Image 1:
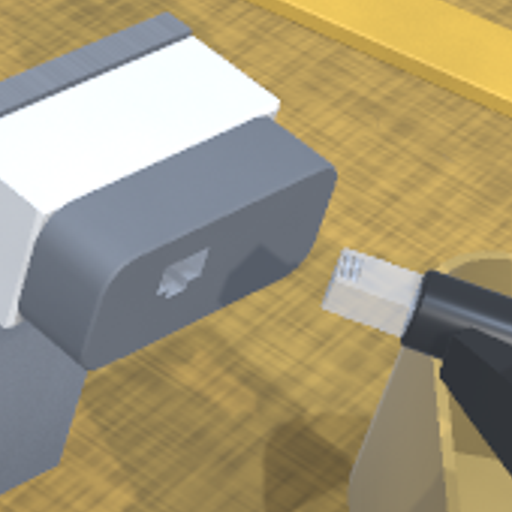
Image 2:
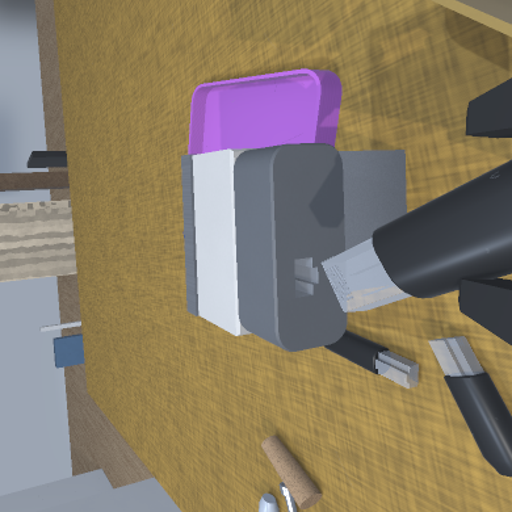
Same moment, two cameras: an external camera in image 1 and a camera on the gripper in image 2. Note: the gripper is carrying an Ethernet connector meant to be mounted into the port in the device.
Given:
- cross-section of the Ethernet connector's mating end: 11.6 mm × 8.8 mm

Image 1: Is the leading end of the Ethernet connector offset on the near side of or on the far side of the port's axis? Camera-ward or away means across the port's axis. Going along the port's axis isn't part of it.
near side

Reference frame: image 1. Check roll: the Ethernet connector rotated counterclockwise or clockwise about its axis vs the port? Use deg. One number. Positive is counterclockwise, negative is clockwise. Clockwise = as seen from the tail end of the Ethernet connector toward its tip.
-5

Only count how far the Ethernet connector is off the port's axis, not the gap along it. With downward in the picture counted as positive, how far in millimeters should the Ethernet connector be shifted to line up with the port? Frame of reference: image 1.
+16.0 mm

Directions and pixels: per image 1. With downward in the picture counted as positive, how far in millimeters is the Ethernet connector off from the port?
-16.0 mm

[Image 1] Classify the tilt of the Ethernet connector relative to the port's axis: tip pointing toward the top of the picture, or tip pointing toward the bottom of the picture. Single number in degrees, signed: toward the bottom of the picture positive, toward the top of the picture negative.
19

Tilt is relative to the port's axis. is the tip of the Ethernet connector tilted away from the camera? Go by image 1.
no

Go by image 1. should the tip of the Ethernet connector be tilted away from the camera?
yes
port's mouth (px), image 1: [183, 271]
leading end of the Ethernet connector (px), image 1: [332, 277]
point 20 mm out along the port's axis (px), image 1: [260, 333]
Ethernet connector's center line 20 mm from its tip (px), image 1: [440, 316]
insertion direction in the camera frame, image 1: [-0.59, -0.59, 0.55]
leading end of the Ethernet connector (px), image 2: [342, 286]
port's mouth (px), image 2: [303, 277]
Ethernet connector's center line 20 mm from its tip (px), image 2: [427, 252]
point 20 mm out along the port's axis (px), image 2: [366, 293]
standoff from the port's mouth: 0.0270 m
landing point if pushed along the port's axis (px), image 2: [259, 265]
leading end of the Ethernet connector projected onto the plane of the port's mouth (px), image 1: [225, 194]
